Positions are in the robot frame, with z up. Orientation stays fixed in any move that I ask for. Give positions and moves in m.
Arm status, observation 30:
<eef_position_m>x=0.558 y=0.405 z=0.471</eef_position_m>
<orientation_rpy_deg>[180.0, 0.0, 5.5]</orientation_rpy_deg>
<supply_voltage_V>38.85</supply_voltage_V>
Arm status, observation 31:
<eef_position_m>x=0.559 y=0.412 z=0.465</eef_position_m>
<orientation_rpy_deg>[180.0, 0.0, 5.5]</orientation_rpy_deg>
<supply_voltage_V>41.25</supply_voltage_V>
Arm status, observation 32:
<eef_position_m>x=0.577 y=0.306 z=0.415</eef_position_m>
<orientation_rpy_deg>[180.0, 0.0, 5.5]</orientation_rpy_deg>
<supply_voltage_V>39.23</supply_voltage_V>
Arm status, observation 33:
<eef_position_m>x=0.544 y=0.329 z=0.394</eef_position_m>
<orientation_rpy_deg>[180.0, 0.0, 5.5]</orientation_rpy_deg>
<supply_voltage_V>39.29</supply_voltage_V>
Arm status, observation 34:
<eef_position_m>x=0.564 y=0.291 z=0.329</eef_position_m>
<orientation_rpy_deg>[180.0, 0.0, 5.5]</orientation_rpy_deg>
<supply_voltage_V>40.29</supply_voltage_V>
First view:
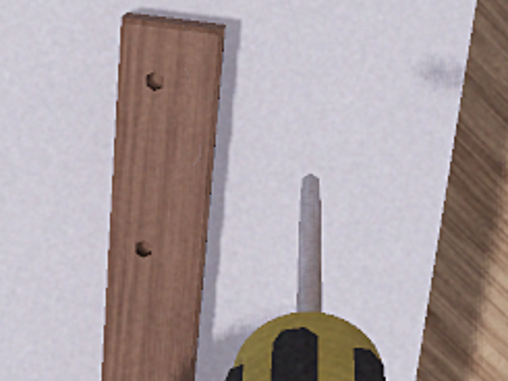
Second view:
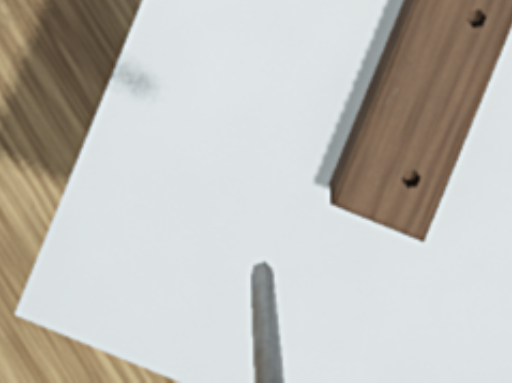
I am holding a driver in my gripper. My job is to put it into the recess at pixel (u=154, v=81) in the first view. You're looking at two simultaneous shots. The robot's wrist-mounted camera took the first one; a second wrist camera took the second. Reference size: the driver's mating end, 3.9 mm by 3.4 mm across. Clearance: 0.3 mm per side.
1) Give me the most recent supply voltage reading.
40.29 V
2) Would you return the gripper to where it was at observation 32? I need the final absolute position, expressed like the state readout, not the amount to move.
x=0.577 y=0.306 z=0.415
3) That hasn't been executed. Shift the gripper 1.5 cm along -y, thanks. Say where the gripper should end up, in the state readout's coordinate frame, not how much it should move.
x=0.564 y=0.276 z=0.329
